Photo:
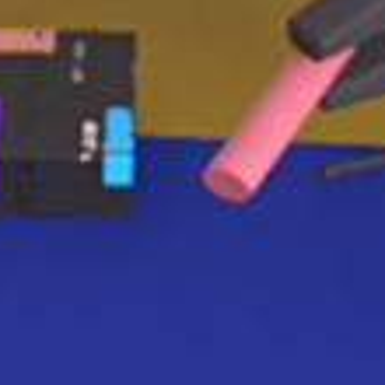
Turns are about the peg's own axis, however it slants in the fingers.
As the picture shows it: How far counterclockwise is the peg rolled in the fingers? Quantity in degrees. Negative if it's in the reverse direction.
-10
